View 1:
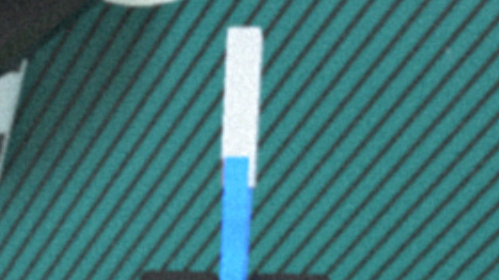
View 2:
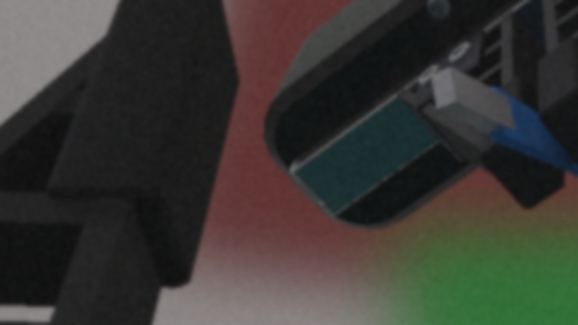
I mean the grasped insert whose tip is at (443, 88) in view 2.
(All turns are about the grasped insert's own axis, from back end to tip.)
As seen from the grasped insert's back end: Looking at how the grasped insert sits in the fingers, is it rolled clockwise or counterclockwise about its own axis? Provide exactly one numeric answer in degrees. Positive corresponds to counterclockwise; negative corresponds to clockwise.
13

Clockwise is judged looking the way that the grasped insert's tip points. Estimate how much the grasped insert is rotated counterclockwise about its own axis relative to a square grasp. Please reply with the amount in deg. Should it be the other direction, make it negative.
13
